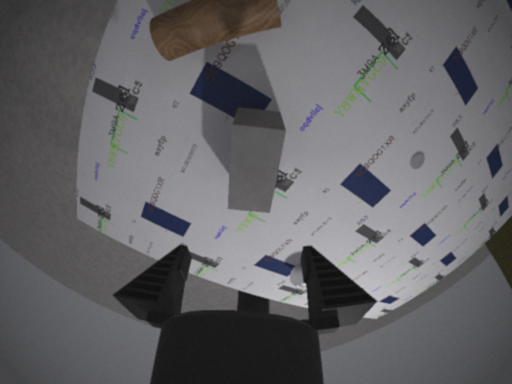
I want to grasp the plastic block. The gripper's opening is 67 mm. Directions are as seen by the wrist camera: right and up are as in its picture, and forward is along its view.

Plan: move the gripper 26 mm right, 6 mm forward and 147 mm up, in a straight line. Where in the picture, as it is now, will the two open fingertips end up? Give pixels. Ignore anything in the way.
(236, 38) and (327, 41)

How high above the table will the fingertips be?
22 mm

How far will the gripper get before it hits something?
About 142 mm
